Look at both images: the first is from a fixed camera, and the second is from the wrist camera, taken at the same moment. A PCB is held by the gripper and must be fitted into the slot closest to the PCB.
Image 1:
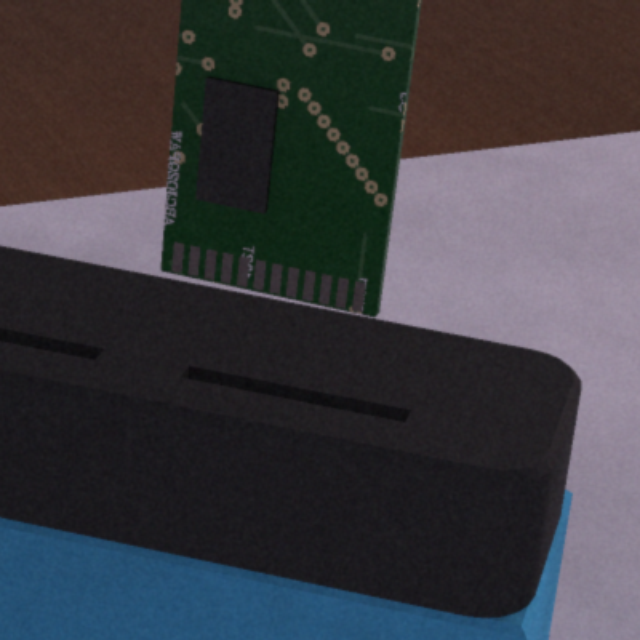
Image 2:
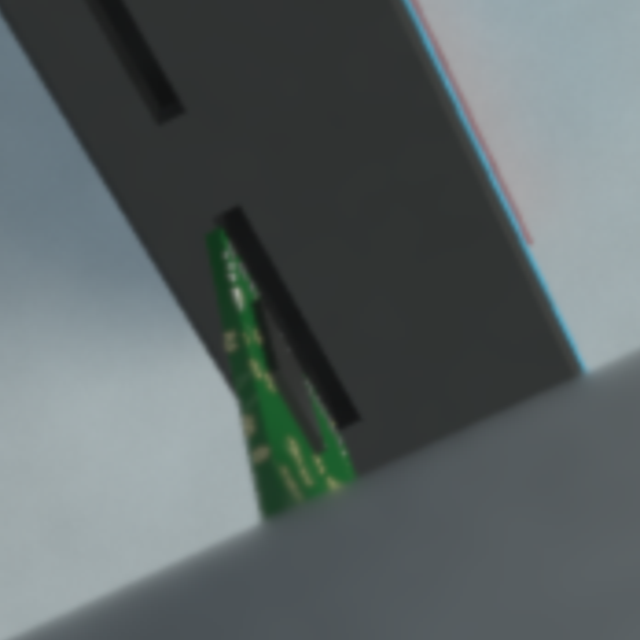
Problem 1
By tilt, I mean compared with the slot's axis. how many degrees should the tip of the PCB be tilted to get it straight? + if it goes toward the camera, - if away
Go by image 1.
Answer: -4.6°
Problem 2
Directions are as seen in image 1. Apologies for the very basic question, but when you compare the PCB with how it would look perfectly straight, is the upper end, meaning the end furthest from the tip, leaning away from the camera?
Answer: Yes
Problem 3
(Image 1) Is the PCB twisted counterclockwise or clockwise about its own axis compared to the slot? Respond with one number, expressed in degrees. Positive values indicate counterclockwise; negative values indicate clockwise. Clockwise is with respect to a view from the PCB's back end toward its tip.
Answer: -0.6
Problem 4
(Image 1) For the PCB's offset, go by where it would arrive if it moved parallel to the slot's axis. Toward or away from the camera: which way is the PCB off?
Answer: Away from the camera
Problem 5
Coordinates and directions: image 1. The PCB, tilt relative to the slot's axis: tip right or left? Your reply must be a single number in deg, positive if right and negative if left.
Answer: -2.4
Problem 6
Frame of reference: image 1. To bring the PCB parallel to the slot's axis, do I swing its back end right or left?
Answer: left
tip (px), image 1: (269,292)
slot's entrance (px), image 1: (295,393)
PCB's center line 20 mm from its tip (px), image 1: (287,126)
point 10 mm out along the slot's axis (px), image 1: (301,319)
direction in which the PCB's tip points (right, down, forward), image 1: [-0.15, 0.89, 0.43]
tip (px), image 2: (277,343)
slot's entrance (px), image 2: (289,322)
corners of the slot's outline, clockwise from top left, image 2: (211,218), (239,204), (363,420), (336,432)
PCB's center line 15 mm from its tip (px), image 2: (297,417)
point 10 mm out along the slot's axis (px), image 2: (293,367)
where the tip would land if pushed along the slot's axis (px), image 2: (274,290)
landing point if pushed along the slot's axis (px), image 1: (263,386)
